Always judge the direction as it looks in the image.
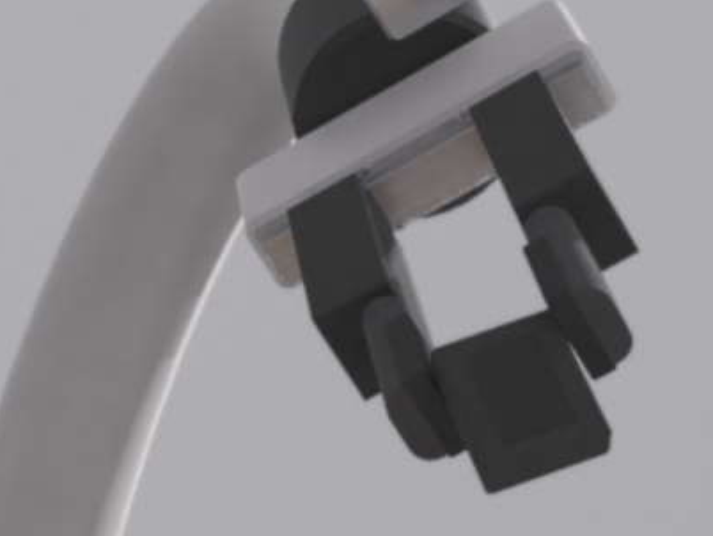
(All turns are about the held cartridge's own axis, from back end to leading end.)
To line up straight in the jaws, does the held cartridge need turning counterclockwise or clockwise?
counterclockwise
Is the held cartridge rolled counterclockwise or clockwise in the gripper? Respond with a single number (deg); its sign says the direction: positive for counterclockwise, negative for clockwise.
-18
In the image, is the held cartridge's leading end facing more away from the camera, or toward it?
toward
